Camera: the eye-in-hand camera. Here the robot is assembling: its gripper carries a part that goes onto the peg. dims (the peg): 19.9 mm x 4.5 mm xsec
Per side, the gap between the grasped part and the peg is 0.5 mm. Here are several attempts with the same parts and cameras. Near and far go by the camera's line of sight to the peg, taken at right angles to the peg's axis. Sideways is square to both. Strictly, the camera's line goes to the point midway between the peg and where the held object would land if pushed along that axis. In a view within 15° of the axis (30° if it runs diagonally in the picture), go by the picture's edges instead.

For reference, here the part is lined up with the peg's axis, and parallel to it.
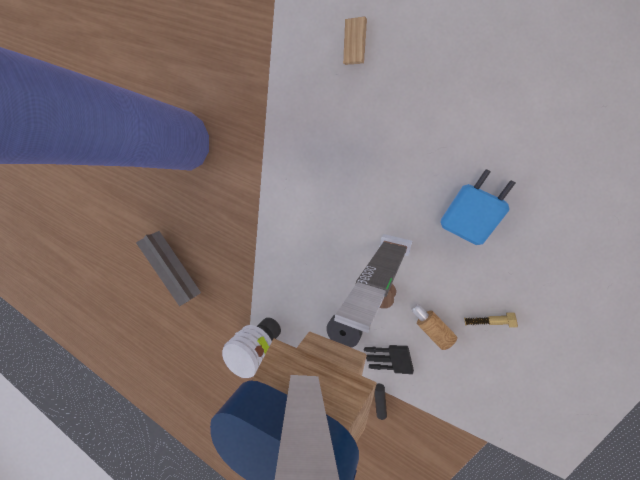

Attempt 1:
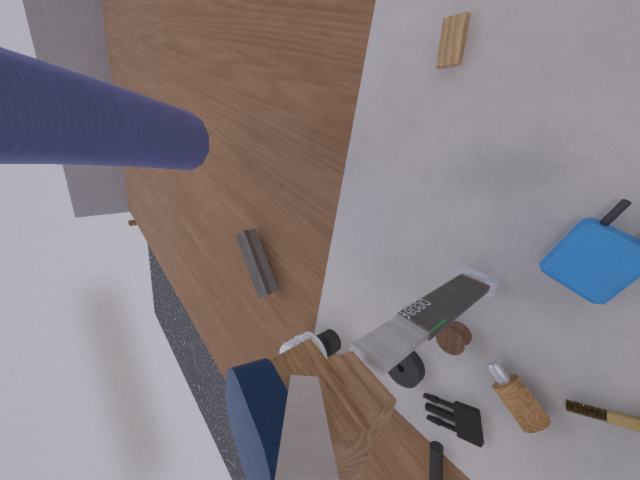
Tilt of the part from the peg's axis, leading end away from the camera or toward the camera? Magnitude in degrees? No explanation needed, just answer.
2° toward
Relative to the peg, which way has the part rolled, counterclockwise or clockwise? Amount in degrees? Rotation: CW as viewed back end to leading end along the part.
0°
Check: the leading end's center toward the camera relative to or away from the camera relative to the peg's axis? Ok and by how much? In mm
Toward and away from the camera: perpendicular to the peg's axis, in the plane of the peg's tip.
3 mm toward
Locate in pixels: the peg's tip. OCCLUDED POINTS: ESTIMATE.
[366, 359]
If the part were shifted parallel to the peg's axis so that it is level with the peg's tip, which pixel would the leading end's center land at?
[381, 374]
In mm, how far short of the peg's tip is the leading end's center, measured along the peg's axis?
9 mm

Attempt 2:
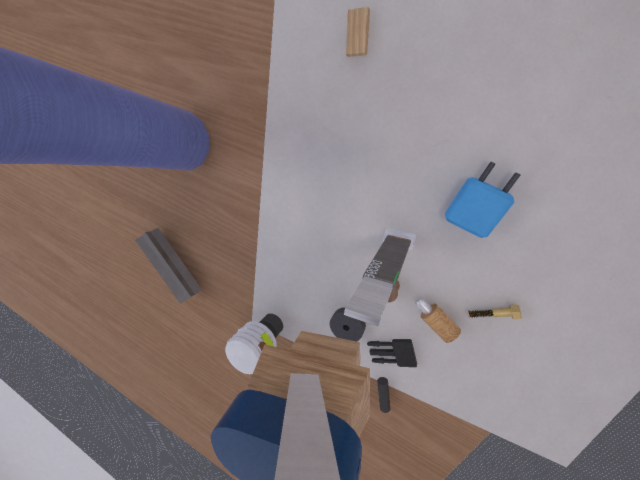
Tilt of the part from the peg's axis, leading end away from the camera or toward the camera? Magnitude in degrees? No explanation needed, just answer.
2° toward
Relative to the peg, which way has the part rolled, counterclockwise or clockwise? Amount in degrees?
9° counterclockwise
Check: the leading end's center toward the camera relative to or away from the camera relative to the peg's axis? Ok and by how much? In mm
3 mm away
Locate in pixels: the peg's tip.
[361, 317]
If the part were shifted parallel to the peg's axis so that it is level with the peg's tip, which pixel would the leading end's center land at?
[348, 314]
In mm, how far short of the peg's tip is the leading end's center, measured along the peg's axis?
28 mm

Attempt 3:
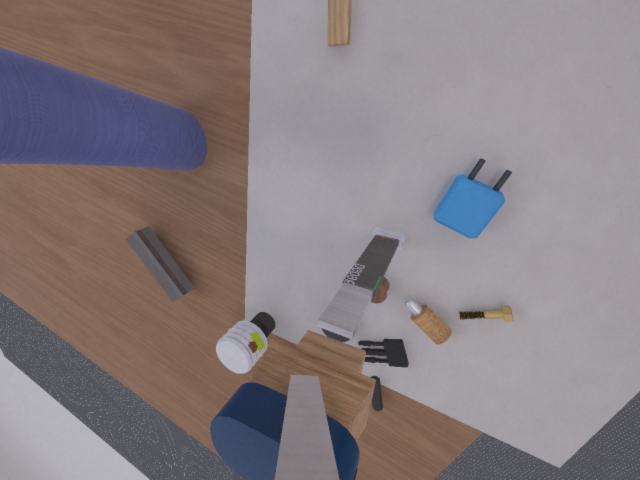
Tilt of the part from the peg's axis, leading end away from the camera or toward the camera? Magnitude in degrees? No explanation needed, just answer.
2° away
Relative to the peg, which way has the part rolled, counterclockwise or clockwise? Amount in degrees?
1° counterclockwise
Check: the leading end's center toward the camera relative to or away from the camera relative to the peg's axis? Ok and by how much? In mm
3 mm toward
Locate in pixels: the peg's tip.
[334, 329]
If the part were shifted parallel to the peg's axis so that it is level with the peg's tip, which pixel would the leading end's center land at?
[344, 331]
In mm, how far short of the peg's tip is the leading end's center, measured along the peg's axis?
15 mm

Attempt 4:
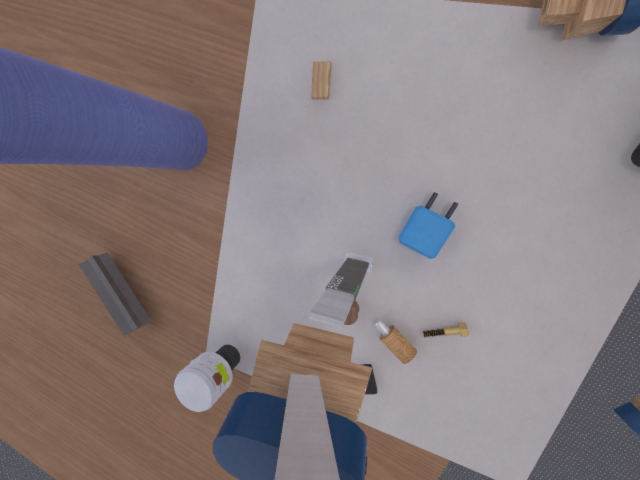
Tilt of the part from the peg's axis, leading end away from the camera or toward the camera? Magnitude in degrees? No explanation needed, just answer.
14° toward
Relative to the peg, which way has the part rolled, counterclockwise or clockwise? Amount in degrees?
0°
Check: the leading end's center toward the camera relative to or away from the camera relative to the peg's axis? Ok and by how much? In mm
4 mm toward
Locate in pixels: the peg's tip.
[325, 320]
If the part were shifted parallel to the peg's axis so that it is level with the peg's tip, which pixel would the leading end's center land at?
[333, 317]
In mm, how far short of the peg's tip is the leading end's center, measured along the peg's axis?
25 mm

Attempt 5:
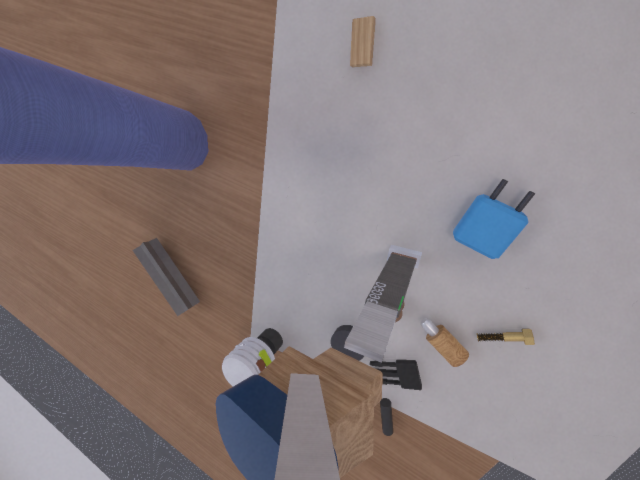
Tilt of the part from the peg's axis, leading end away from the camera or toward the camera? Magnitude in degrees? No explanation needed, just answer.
0°
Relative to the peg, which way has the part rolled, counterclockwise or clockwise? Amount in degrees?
13° counterclockwise
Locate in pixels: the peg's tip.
[363, 351]
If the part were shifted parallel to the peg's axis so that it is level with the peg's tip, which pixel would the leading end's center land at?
[363, 351]
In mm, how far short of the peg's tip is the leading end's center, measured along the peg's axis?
14 mm

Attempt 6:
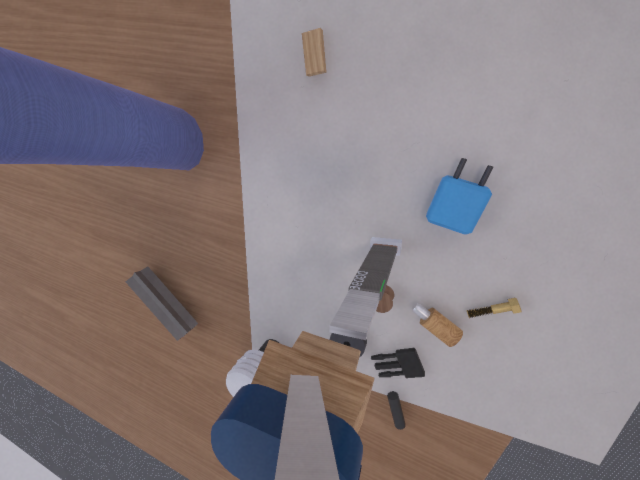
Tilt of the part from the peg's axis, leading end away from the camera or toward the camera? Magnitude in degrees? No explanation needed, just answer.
1° away
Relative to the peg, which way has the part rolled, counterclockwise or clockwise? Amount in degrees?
9° clockwise
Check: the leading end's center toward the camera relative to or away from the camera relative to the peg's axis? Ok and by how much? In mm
2 mm away
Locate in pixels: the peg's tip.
[347, 332]
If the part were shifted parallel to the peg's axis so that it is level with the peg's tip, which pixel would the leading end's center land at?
[338, 330]
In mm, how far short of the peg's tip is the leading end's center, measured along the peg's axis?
17 mm
